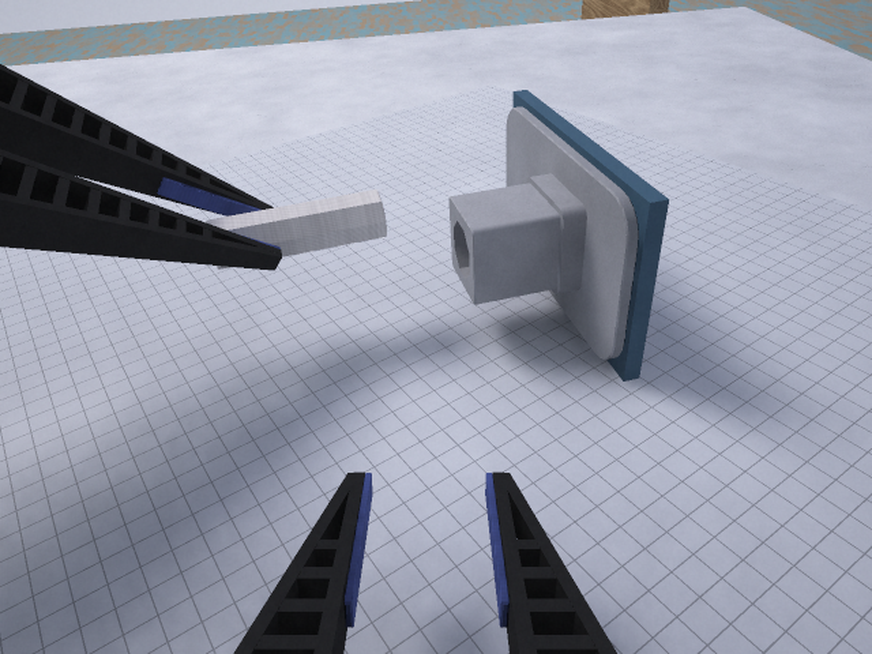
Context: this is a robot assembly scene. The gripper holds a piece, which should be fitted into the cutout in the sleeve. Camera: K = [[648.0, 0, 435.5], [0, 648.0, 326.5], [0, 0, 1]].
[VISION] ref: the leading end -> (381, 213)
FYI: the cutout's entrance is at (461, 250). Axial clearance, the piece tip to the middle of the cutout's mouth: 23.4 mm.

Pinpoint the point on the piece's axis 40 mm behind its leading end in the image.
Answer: (267, 235)

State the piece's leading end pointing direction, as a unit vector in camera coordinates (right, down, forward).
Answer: [0.96, -0.22, 0.20]

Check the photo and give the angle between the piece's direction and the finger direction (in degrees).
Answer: 34°

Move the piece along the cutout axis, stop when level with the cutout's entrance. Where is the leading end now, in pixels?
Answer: (445, 202)

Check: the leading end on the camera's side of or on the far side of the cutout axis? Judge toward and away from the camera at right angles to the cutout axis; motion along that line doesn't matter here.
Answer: Far side

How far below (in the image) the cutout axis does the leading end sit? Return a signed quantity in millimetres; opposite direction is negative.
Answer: -17.2

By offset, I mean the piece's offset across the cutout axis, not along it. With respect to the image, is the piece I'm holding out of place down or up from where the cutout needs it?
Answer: up

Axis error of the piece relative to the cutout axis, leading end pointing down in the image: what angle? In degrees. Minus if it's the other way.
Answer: -1
